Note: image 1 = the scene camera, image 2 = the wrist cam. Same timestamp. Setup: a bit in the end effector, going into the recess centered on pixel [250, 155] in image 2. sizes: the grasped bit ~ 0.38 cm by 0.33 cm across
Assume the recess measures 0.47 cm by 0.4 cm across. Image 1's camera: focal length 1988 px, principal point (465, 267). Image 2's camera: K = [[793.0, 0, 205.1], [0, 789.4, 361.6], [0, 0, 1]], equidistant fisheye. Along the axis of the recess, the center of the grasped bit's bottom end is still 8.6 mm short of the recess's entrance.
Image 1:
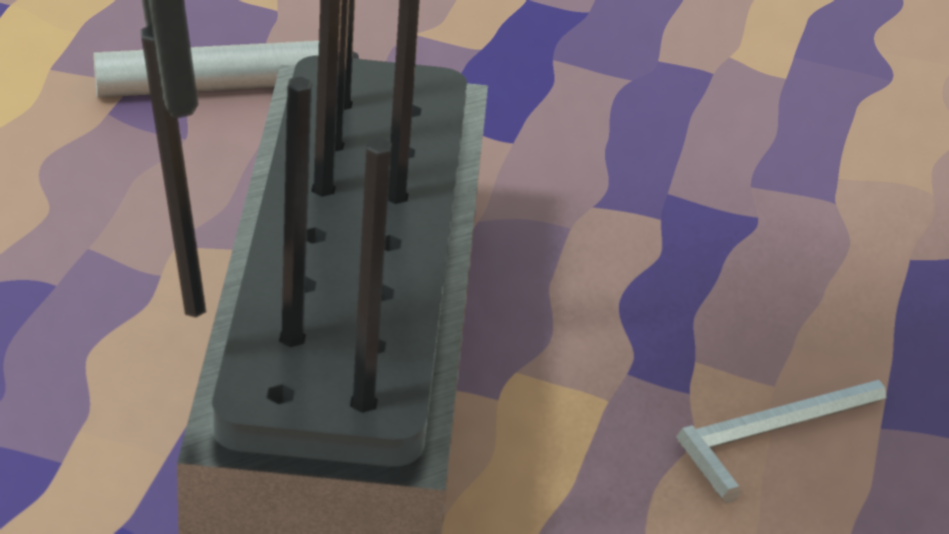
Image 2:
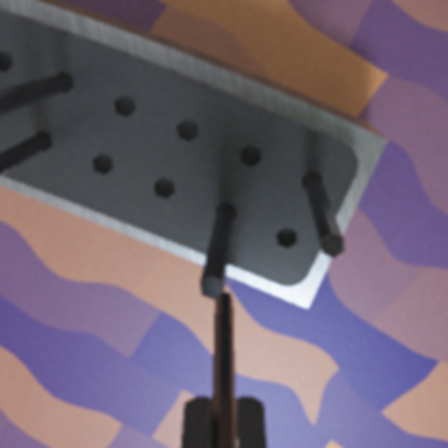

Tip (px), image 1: (195, 310)
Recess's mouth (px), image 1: (372, 345)
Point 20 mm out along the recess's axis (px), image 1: (378, 245)
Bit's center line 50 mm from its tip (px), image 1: (154, 44)
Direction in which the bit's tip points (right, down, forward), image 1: [0.02, 0.73, 0.68]
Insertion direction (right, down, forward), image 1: [-0.08, 0.78, 0.62]
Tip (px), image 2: (224, 298)
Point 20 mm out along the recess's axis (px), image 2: (249, 173)
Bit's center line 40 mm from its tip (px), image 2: (223, 412)
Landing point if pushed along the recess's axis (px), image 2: (226, 284)
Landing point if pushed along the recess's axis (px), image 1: (195, 353)
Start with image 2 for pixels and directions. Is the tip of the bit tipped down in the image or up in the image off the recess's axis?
Up
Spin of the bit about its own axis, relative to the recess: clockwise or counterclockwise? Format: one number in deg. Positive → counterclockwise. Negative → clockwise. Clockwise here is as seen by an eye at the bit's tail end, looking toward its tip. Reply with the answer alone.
14
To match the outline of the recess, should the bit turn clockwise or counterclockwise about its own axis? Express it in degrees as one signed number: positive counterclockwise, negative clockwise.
-14
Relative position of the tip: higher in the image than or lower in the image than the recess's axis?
Lower
